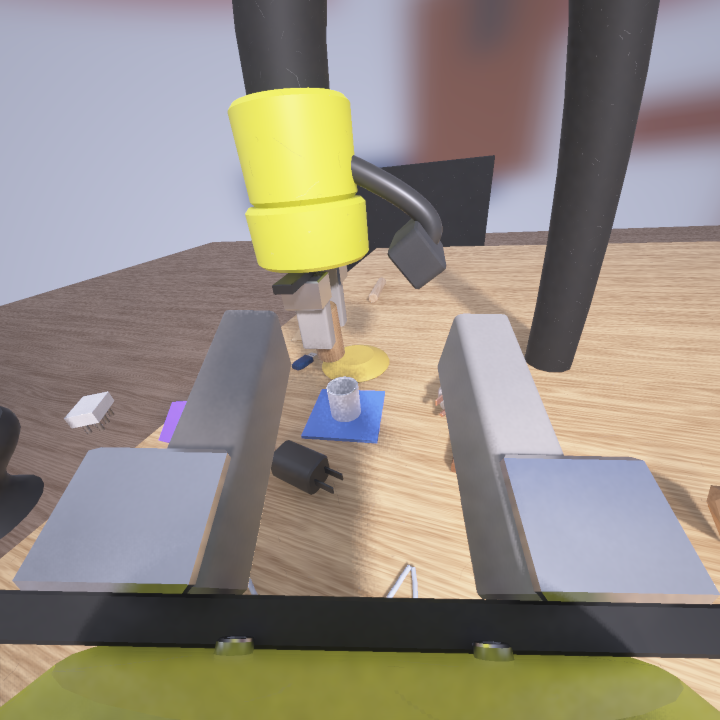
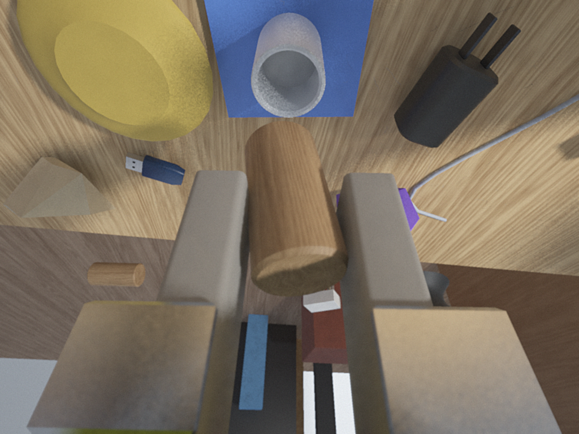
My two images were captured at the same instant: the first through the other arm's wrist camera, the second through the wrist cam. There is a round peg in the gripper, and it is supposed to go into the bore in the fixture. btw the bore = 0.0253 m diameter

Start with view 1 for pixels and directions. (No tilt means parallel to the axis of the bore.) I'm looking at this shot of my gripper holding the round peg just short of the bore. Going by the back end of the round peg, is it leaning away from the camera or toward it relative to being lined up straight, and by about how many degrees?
Toward the camera, 8°

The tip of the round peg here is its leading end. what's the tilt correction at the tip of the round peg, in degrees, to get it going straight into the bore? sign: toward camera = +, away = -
+8°

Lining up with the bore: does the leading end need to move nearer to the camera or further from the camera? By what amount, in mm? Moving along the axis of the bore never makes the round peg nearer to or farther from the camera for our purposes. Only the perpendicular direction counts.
Nearer, 4.2 mm

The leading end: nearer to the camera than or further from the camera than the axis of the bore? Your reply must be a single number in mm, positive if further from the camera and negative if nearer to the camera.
4.2

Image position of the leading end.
(331, 354)

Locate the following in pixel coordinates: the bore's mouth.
(342, 385)

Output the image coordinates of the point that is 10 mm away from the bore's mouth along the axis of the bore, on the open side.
(341, 377)

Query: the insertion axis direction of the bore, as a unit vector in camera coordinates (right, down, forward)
[0.09, 0.85, 0.52]

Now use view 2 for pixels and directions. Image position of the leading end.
(280, 149)

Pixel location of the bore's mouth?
(288, 84)

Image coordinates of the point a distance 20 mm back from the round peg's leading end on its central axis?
(287, 190)

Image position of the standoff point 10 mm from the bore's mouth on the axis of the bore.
(287, 97)

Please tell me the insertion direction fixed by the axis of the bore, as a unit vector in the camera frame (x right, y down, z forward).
[0.02, -0.79, 0.62]

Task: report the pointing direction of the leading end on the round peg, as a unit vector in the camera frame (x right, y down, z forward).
[-0.13, -0.78, 0.61]

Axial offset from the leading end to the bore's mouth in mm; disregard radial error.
33.2 mm

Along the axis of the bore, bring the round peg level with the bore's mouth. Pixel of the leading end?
(282, 99)

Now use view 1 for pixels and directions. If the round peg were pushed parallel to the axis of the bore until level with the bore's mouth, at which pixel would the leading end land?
(336, 383)
